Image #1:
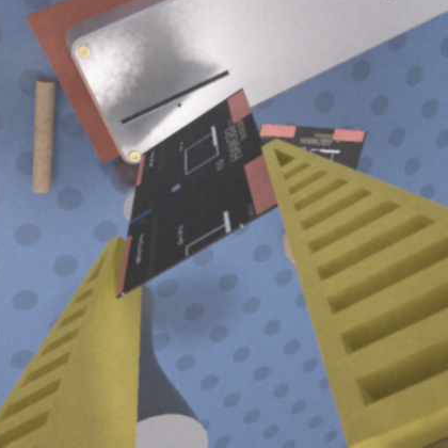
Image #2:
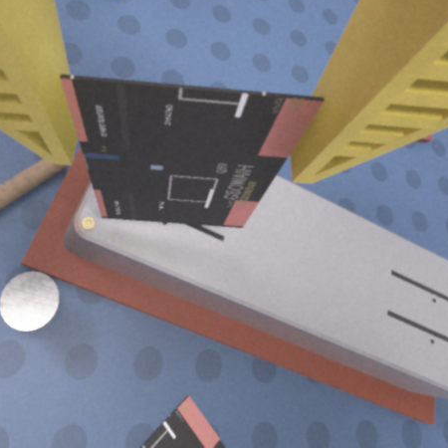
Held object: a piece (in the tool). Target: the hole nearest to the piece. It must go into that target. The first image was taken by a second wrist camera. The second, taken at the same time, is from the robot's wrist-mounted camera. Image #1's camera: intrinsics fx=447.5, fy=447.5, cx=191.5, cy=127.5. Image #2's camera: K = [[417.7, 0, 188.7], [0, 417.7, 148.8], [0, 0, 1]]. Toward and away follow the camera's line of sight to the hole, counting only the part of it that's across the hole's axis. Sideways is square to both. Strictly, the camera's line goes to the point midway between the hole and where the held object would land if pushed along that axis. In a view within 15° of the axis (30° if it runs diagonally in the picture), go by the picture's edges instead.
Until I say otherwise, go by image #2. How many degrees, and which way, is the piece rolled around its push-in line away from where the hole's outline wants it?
15° counterclockwise.
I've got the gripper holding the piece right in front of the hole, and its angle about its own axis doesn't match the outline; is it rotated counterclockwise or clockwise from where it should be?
It's rotated 15° counterclockwise from where it should be.
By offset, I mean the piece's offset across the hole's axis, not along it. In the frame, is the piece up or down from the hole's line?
It's down from the line in the frame.
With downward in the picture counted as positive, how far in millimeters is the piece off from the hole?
+4.1 mm
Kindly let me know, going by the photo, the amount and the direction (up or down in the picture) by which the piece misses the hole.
Down, 4.1 mm
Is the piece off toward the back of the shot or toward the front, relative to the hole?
Toward the front
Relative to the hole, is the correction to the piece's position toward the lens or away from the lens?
Away from the lens
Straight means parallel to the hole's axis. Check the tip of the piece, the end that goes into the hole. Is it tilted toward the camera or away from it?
Away from it
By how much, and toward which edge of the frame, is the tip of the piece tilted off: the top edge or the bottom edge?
15° toward the bottom edge
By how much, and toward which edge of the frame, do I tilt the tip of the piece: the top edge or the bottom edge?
15° toward the top edge
